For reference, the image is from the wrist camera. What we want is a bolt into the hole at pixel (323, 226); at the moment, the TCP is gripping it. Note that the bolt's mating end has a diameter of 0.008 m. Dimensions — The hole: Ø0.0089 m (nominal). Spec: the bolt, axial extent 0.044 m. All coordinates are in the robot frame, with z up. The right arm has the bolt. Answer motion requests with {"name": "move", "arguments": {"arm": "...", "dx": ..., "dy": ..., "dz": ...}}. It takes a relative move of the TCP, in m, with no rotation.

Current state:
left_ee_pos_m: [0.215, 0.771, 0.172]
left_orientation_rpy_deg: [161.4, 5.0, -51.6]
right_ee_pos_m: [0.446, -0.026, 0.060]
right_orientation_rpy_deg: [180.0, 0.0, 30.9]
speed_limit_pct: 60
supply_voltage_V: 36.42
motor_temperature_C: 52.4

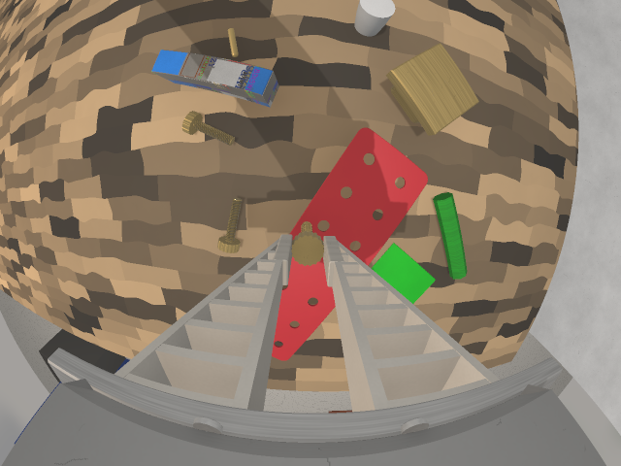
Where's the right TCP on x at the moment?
0.446 m
